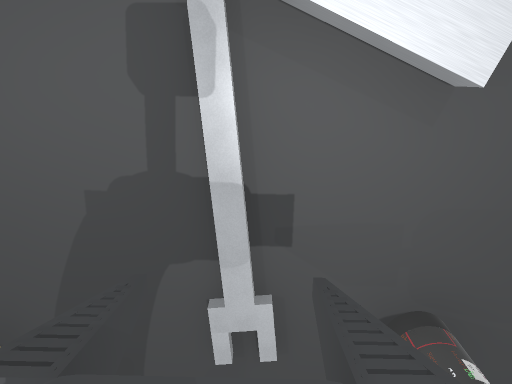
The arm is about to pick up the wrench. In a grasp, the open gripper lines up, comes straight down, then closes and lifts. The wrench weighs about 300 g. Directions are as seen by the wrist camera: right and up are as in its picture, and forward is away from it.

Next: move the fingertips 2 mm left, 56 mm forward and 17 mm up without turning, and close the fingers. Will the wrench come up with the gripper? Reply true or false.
false

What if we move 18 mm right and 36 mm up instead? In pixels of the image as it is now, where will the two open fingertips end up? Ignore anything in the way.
[194, 188] and [359, 191]
